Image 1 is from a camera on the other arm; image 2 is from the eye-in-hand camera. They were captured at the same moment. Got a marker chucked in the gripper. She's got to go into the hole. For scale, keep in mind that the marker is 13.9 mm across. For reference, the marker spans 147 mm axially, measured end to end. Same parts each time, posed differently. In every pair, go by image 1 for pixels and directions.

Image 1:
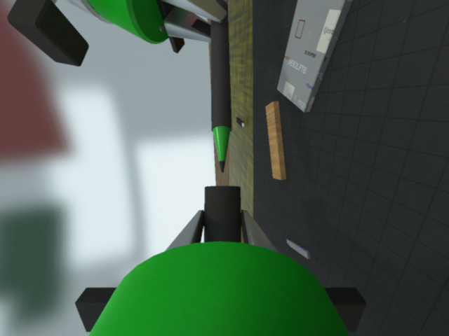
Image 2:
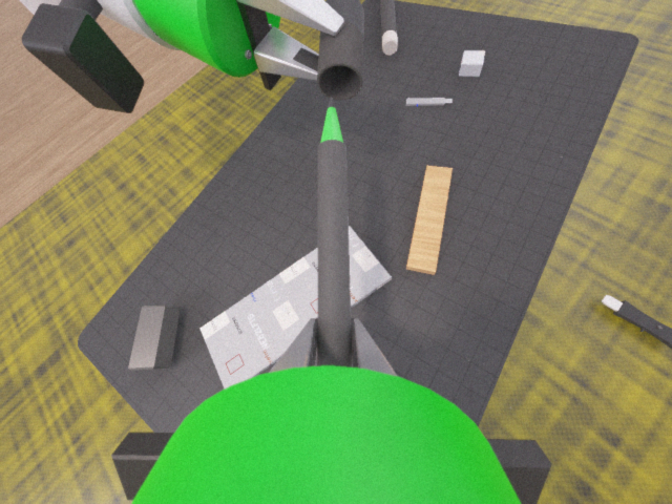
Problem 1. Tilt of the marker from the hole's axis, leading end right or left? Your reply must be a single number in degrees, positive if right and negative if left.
1
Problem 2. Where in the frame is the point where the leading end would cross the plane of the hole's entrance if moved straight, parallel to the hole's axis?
(222, 186)

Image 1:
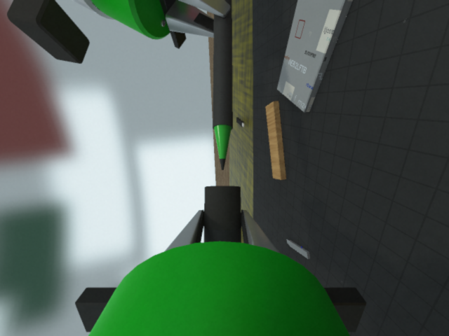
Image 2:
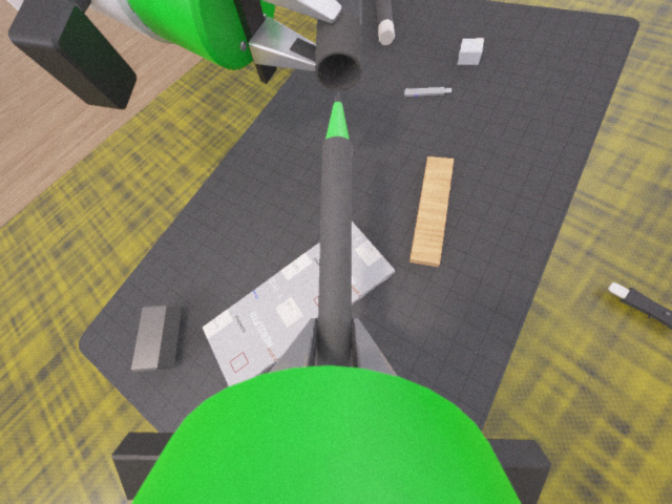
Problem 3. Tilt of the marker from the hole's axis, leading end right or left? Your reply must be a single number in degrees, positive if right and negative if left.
0
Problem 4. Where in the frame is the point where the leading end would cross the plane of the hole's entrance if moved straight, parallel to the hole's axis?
(222, 186)

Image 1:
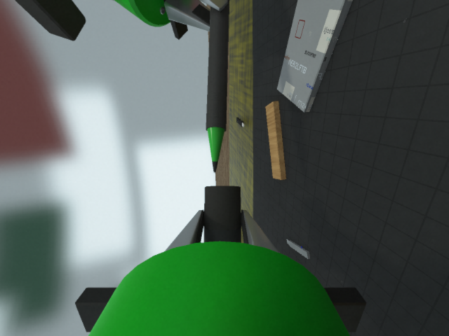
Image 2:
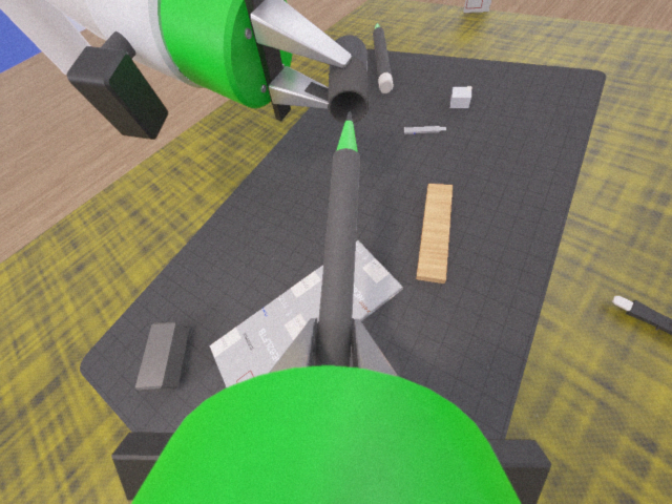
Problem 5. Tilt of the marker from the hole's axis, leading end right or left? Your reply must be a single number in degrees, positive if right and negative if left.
-1
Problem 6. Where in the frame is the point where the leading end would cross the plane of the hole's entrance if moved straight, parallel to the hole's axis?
(214, 186)

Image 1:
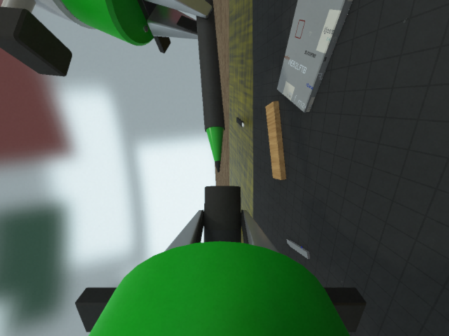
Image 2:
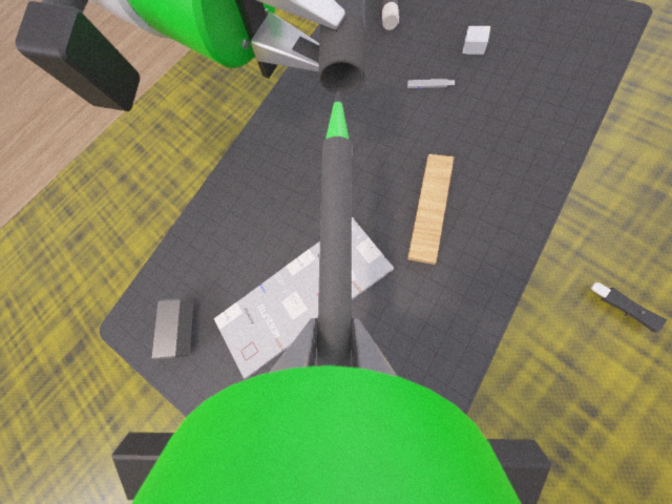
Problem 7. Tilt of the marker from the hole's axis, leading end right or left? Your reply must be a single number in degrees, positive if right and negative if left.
5
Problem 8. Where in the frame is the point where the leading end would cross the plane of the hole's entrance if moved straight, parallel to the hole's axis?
(218, 186)
